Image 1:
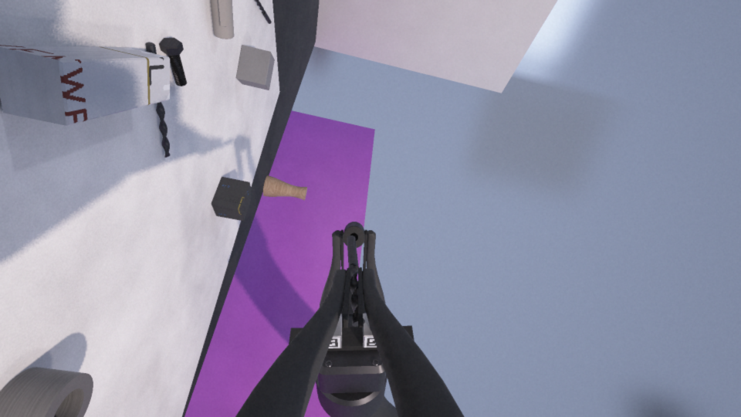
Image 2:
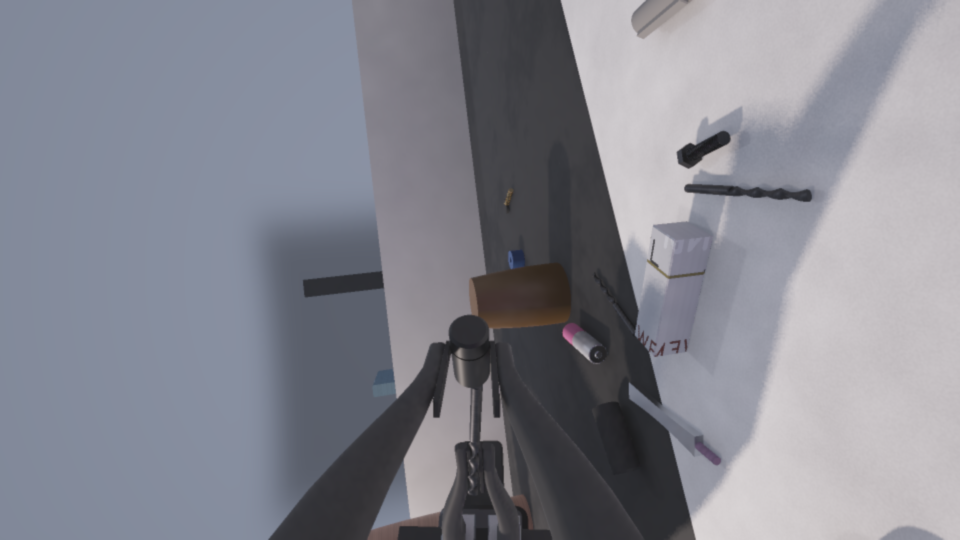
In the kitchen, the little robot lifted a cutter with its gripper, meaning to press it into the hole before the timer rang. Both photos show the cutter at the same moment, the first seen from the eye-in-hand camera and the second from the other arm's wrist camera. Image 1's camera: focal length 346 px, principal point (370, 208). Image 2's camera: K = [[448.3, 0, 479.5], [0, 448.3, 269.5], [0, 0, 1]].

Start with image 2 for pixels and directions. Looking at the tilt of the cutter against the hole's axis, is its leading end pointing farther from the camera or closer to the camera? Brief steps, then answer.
Leading end at (476, 384)
50 mm back along its center line: (473, 474)
If it were straight, that would be at (480, 441)
The difference has a component of 34.8 px closer to the camera
At about 2.52 px/mm, that's 34.8 / 2.52 = 13.8 mm
Its tail end leans asin(13.8 / 50) = 16° that way, so its leading end points farther from the camera
Answer: farther
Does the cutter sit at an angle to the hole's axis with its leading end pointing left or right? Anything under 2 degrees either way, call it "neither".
right
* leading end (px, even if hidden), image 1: (351, 238)
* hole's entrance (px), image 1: (353, 237)
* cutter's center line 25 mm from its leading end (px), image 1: (353, 264)
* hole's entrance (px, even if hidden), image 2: (472, 372)
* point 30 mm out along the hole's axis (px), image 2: (475, 412)
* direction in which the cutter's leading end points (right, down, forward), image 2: [0.03, -0.85, -0.53]
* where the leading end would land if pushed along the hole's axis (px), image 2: (476, 370)
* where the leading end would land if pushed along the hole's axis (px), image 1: (351, 236)
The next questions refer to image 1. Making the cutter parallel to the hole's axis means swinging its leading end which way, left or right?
right
